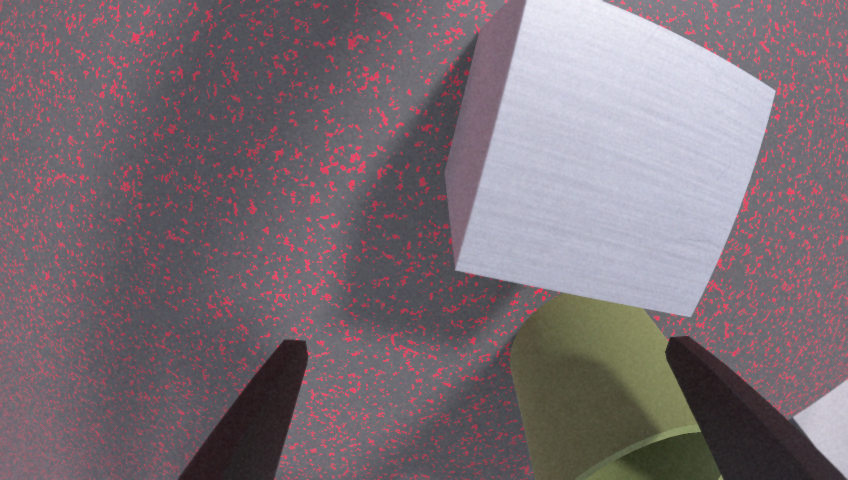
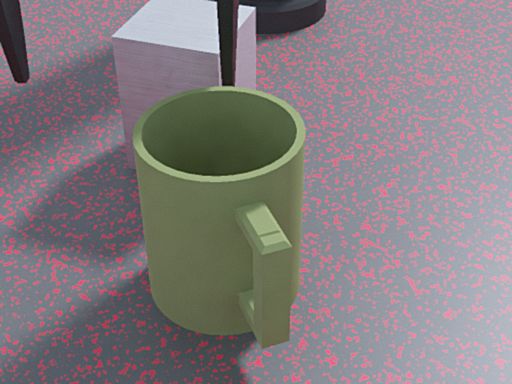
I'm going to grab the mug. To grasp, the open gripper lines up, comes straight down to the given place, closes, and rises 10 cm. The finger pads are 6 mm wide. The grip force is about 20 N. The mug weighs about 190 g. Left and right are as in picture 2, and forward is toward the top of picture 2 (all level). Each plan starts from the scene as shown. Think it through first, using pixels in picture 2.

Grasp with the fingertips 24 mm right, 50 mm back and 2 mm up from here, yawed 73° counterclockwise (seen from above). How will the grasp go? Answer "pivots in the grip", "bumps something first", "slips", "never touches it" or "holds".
Open fingertips: (101, 204) and (213, 87)
Their height above the table: 73 mm
Way in: clear.
The fingers overlap it by 12 mm from their tips.
They meet a corner or a slope.
That's too steep for friction to hold.
Answer: slips

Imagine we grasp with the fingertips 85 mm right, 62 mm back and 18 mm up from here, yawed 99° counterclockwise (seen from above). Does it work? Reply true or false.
Open fingertips: (297, 66) and (318, 197)
Their height above the table: 88 mm
Way in: clear.
Between the pads: nothing. They close 4 mm short of it.
Answer: false

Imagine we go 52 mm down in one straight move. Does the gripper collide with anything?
Path of the gripper's tip: (124, 86) to (135, 173)
Height above the table: 70 mm to 18 mm
Nothing is in the way.
Answer: No

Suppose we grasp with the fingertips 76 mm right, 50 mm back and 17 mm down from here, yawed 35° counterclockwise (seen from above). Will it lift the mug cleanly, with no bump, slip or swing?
Open fingertips: (183, 208) and (372, 146)
Their height above the table: 53 mm
Way in: clear.
The fingers overlap it by 32 mm from their tips.
Width at the pads: 5 mm
Once gripped, the pads press on it about 10° from head-on.
Weight: about 190 g
Center of mass: (227, 228), 34 mm horizontally from the middle of where it's gripped
The pads can hold that.
Answer: Yes.

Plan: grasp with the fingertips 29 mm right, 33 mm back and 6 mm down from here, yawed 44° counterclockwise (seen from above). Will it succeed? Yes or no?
Open fingertips: (83, 173) and (264, 101)
Their height above the table: 64 mm
Way in: clear.
The fingers overlap it by 21 mm from their tips.
They meet a corner or a slope.
That's too steep for friction to hold.
Answer: No
